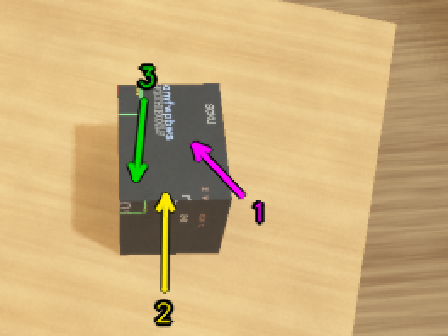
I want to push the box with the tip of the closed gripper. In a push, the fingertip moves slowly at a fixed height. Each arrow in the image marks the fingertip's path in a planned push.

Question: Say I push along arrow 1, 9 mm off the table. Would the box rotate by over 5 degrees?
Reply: Yes.
